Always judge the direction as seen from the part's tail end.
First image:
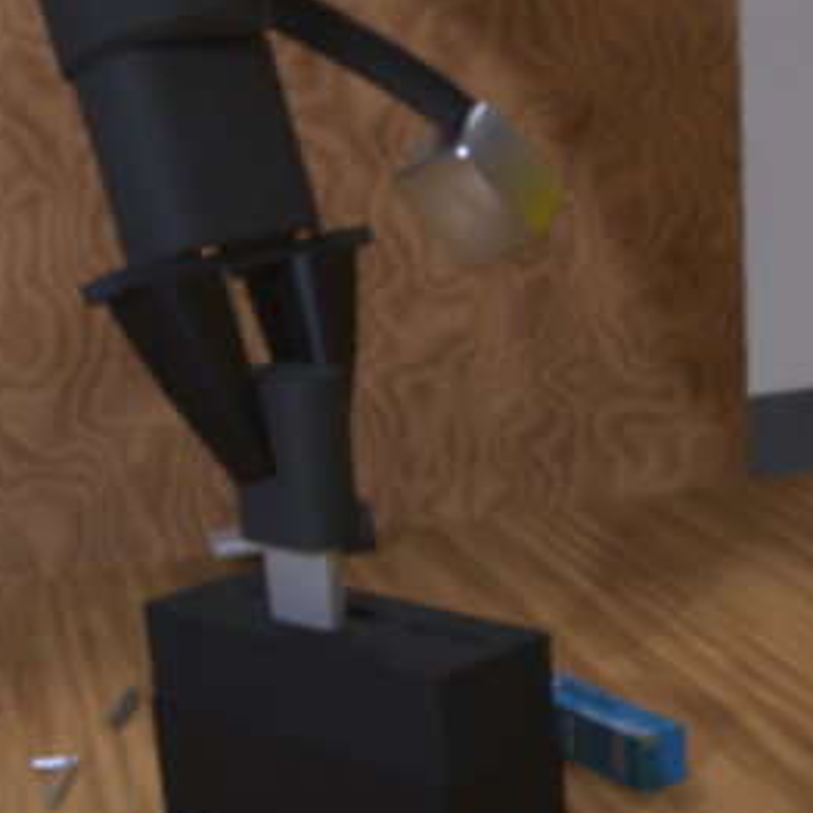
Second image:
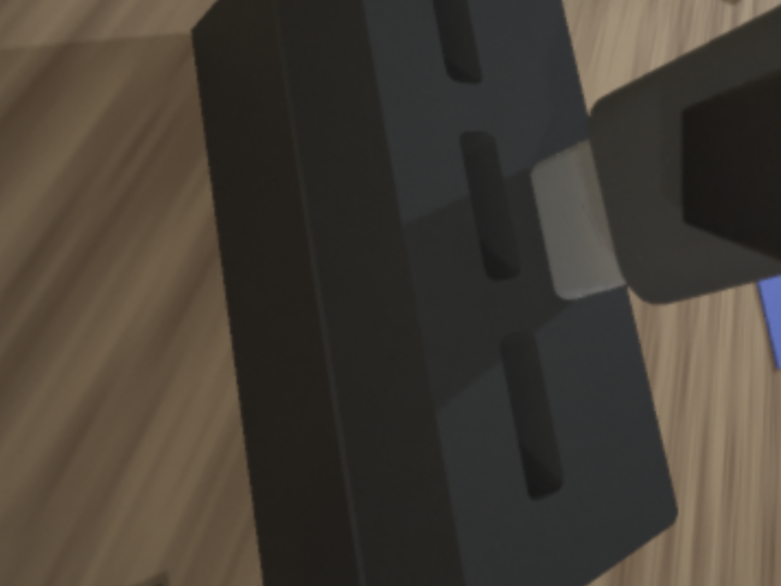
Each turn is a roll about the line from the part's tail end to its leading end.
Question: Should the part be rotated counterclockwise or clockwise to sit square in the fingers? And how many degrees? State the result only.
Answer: 0 degrees
